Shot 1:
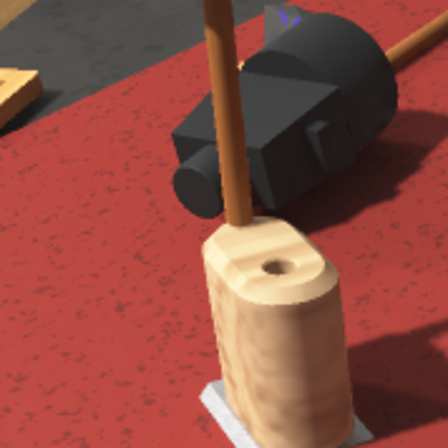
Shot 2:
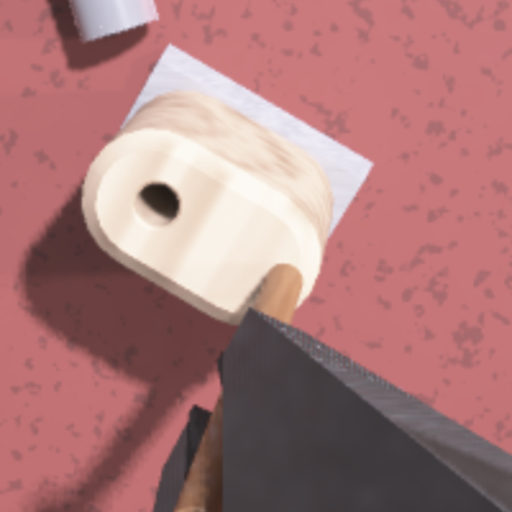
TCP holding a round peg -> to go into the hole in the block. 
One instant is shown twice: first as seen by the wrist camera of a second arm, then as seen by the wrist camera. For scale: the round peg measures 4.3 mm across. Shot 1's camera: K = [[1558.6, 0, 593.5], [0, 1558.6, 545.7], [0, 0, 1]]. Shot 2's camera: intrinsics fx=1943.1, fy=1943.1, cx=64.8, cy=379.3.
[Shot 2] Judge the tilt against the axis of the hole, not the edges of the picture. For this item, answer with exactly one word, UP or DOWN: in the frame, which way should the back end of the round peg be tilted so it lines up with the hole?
UP

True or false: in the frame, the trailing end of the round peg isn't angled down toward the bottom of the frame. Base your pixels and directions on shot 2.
False

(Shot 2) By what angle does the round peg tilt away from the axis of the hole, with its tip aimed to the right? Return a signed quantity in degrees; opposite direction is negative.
1

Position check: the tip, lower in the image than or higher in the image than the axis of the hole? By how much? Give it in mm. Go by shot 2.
7.9 mm lower
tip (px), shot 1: (239, 221)
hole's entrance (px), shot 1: (280, 265)
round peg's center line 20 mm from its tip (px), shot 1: (227, 100)
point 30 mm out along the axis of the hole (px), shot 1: (254, 74)
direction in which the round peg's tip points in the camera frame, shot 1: [-0.04, 0.79, 0.61]
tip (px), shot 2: (284, 280)
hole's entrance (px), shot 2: (156, 205)
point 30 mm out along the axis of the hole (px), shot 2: (113, 271)
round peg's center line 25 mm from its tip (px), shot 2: (259, 351)
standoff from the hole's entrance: 0.2 mm
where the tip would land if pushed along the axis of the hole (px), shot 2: (284, 280)
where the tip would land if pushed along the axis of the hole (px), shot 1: (239, 222)
